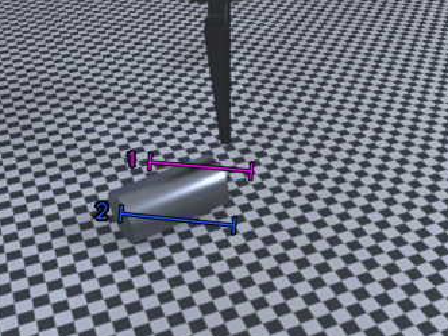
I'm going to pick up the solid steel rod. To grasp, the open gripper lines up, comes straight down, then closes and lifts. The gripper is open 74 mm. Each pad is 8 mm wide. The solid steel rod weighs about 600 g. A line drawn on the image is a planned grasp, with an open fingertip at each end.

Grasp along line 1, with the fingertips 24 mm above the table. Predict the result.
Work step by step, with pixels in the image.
Open fingertips: [150, 161] and [251, 171]
Way in: clear.
The fingers overlap it by 13 mm from their tips.
They meet a corner or a slope.
That's too steep for friction to hold.
Answer: It slips out as the fingers close.
